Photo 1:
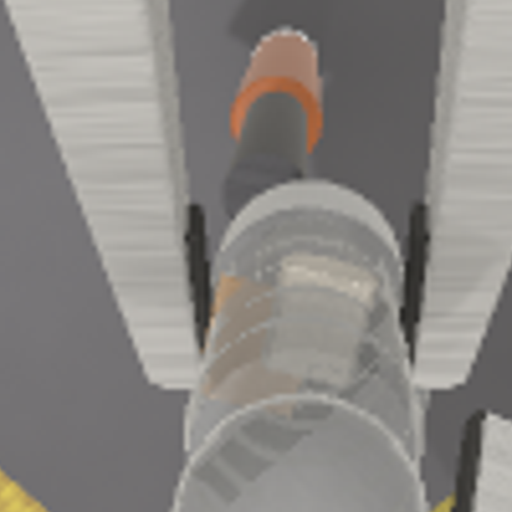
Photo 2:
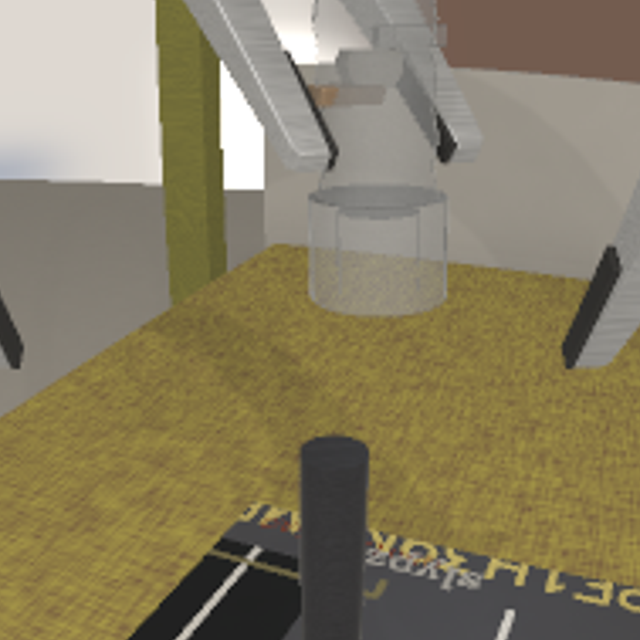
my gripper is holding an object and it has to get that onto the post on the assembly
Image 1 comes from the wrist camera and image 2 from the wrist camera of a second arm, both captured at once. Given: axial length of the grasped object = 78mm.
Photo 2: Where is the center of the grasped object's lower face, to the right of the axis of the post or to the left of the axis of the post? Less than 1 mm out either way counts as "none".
Right

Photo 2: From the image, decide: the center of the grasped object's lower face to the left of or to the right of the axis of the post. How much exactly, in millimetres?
6.7 mm right
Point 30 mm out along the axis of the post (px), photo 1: (255, 253)
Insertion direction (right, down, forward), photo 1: [0.00, -0.39, 0.92]
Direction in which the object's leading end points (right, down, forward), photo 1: [0.01, -0.36, 0.93]
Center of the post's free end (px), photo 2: (334, 451)

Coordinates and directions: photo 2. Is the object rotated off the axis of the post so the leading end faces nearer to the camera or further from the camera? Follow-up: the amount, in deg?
2 degrees nearer
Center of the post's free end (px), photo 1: (264, 195)
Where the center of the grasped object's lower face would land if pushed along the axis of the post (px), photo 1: (309, 213)
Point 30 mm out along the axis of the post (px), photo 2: (336, 283)
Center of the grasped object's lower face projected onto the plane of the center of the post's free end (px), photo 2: (373, 451)
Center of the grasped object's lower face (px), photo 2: (378, 295)
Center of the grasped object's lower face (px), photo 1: (309, 269)
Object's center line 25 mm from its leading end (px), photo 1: (307, 332)
